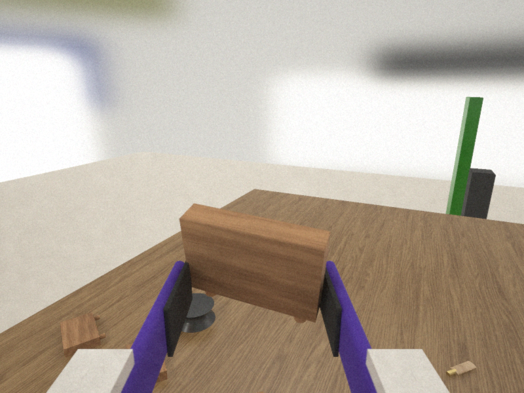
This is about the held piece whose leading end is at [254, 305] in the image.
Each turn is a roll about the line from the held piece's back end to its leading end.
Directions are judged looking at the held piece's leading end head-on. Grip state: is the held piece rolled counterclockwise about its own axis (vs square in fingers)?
yes
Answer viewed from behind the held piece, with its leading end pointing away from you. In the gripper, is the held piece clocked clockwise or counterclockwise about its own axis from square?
clockwise
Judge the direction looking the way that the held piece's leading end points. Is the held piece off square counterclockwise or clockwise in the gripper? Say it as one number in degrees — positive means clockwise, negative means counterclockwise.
+20
